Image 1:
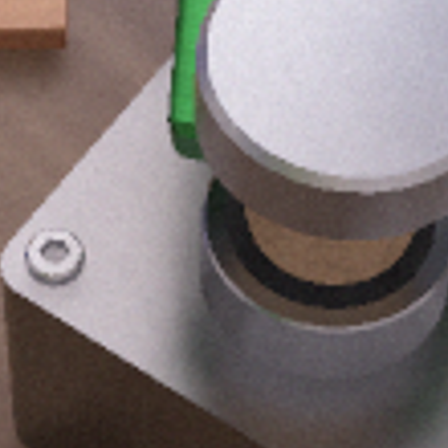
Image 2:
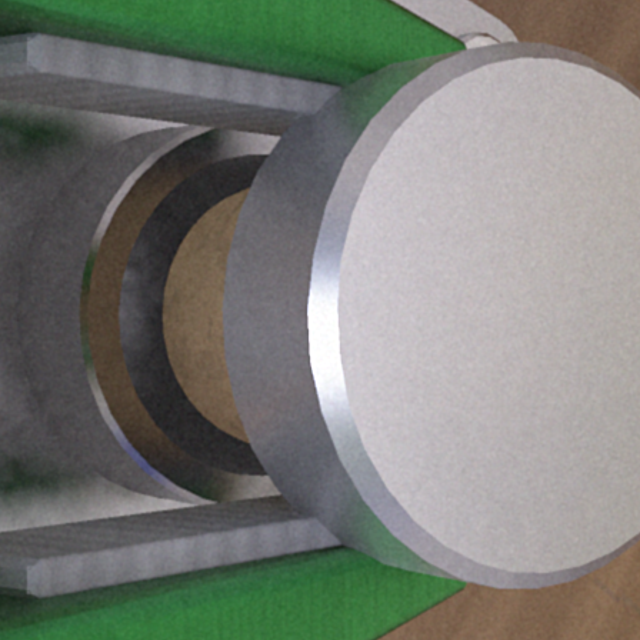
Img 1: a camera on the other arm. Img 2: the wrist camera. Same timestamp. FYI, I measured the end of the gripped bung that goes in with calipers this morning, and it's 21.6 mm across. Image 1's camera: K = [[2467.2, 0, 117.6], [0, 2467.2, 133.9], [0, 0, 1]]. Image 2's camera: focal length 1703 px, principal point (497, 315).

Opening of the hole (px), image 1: (330, 218)
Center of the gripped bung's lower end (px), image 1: (331, 211)
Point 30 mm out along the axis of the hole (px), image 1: (351, 50)
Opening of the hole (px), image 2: (267, 315)
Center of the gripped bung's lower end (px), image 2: (279, 315)
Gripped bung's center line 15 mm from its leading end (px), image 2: (409, 315)
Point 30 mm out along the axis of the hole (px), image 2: (550, 321)
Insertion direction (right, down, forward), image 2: [-0.62, -0.01, 0.78]
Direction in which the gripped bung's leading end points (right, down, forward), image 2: [-0.63, 0.00, 0.78]
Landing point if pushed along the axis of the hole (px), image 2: (268, 315)
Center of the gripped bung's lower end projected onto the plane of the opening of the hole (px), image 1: (330, 219)
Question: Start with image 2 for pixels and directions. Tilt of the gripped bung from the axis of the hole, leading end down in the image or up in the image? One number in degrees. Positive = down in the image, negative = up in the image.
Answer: 1
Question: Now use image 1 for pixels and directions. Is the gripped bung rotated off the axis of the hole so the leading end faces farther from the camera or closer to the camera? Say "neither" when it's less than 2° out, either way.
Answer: neither
